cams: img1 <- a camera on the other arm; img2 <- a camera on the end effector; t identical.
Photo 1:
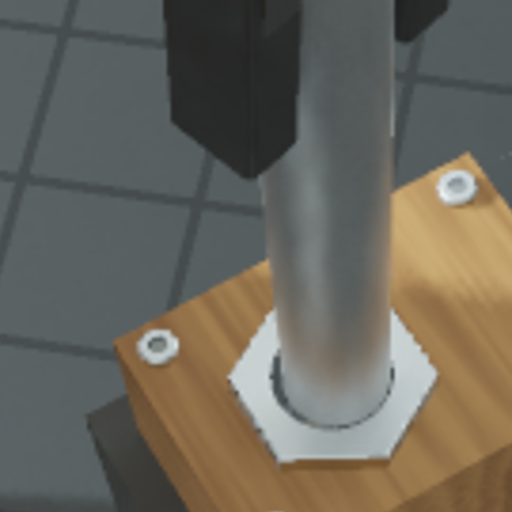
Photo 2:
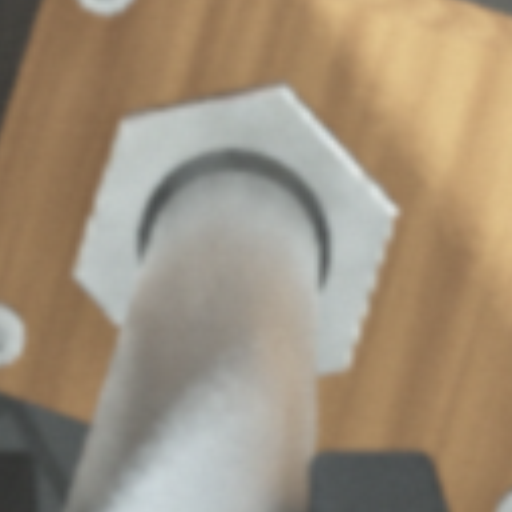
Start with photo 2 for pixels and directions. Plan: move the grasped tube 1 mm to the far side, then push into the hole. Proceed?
No. That move goes the wrong way. Move the grasped tube 1 mm to the near side. Then slide it straight in.
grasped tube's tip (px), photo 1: (336, 377)
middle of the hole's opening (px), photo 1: (331, 374)
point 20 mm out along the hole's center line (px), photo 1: (328, 299)
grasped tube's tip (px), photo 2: (233, 255)
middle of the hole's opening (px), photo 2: (233, 245)
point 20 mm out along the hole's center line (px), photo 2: (223, 310)
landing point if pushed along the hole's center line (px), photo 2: (233, 255)
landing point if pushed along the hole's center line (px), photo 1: (336, 378)
